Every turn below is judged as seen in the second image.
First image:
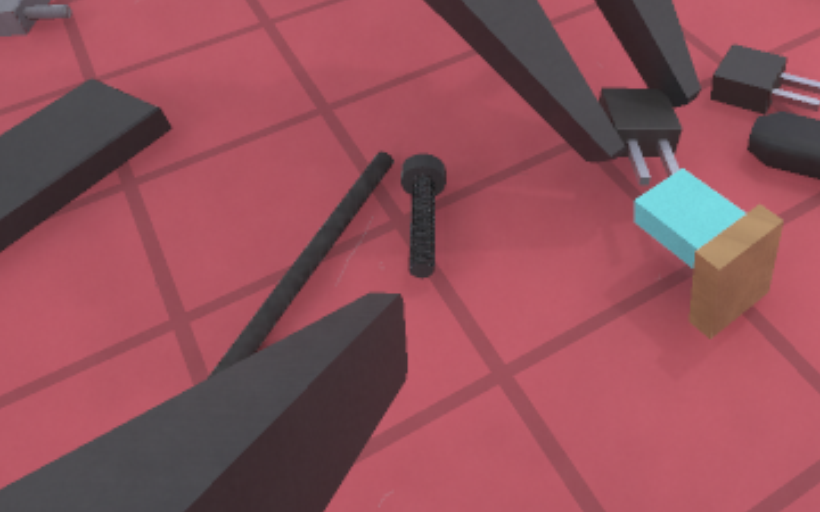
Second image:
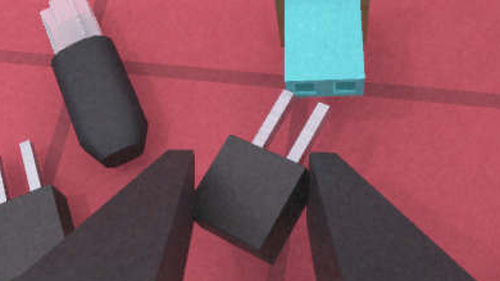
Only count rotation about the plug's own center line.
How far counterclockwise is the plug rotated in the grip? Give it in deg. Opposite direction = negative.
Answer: 20
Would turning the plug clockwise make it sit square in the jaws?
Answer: Yes
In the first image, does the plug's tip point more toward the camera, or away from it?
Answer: Toward
